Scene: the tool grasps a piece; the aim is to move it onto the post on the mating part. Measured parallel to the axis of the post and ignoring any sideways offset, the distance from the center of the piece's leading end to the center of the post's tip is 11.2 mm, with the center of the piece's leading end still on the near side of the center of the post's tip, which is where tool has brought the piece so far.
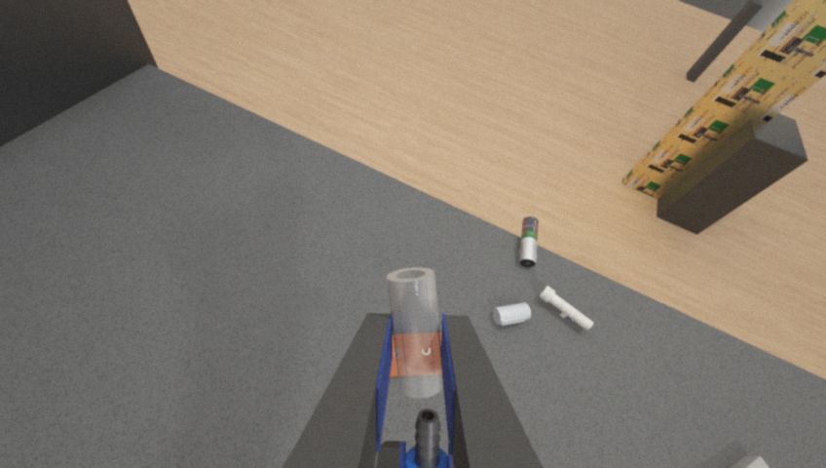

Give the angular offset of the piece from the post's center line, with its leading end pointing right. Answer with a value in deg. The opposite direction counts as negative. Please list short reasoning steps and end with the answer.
Leading end at (421, 384)
30 mm back along its center line: (412, 293)
If it were straight, that would be at (424, 294)
The difference has a component of 11.7 px left
At about 3.38 px/mm, that's 11.7 / 3.38 = 3.5 mm
Its tail end leans asin(3.5 / 30) = 7° that way, so its leading end points right
Final answer: 7
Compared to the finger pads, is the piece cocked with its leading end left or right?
right
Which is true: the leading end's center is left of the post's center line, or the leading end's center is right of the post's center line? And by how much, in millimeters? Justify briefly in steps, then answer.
Leading end at (421, 384), post at (428, 415)
Gap along the axis ≈ 11.2 mm
Pushed straight on, it lands at (420, 415)
Its miss has a component of 7.2 px left
Scale that way ≈ 3.14 px/mm
Offset = 7.2 / 3.14 = 2.3 mm
Final answer: left, 2.3 mm
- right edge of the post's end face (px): (438, 416)
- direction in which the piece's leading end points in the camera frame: [0.10, 0.98, 0.18]
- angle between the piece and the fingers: 92 degrees
